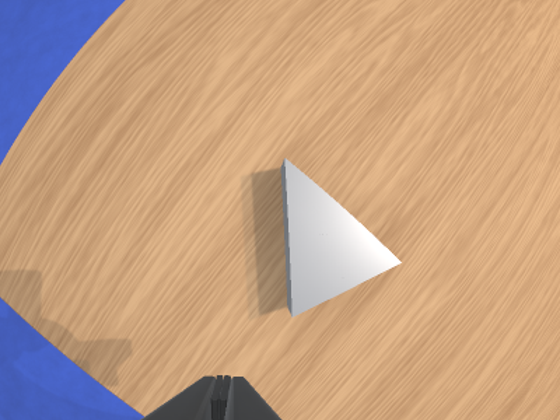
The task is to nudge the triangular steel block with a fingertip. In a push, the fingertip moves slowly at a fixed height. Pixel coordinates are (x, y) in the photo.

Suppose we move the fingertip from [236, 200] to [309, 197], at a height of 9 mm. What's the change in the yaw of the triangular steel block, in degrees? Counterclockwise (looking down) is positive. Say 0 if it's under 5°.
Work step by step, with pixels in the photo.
In the photo, it goes mostly right.
The center of mass is at [323, 245].
The push's line passes above the center of mass.
Pushing right, above the center of mass, turns it clockwise.
Answer: -33
